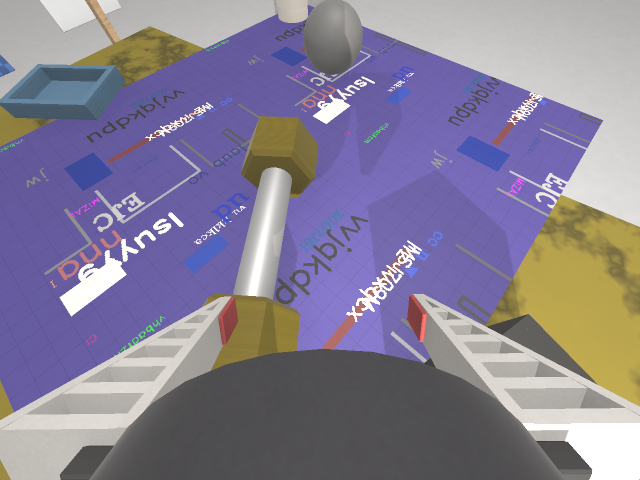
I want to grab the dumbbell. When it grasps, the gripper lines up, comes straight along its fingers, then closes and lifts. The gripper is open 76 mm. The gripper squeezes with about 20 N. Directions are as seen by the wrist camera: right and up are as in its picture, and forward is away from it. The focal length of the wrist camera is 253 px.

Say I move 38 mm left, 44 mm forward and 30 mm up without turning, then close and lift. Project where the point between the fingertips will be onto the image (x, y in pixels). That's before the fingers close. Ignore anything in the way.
[261, 240]

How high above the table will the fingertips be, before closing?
40 mm

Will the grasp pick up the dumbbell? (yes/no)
no
